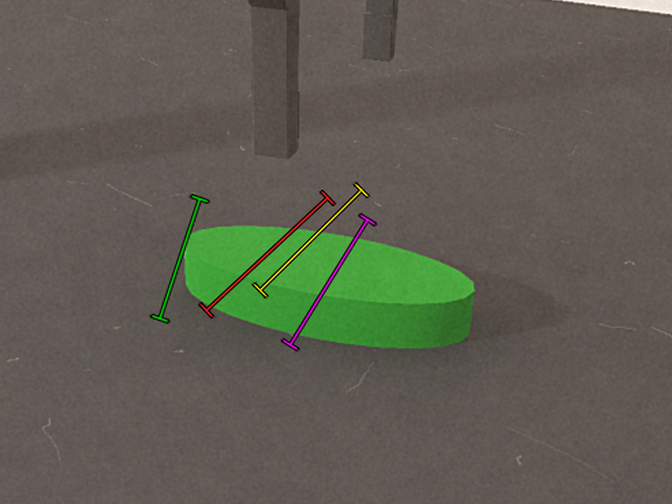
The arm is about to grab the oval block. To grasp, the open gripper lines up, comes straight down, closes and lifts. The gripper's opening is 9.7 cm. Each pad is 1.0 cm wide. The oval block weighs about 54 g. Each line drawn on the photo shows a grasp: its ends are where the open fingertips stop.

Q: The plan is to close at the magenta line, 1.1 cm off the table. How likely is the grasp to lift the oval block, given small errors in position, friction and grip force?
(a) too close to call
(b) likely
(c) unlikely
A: b
